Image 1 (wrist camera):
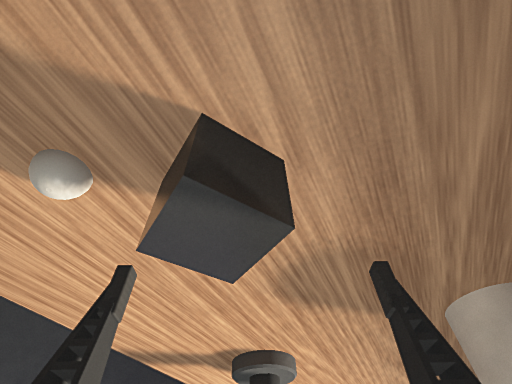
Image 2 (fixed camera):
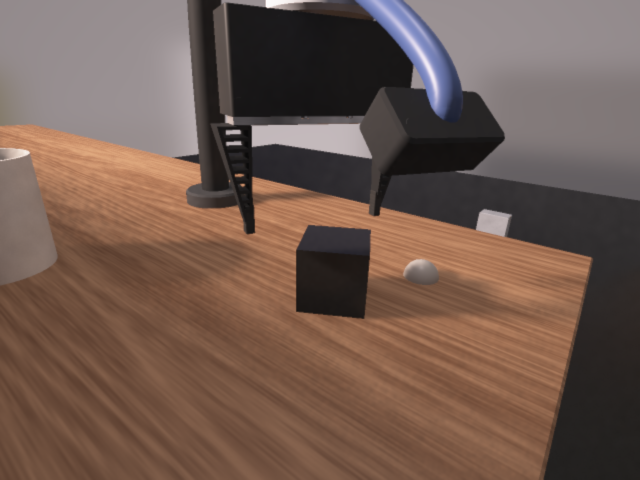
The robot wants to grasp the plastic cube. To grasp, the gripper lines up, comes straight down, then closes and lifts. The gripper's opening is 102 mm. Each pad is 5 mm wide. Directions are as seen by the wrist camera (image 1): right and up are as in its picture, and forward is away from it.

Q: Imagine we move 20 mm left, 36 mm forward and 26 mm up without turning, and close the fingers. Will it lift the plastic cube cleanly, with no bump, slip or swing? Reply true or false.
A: true

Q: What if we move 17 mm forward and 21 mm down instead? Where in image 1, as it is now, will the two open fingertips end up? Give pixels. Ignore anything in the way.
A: [150, 302] and [356, 298]
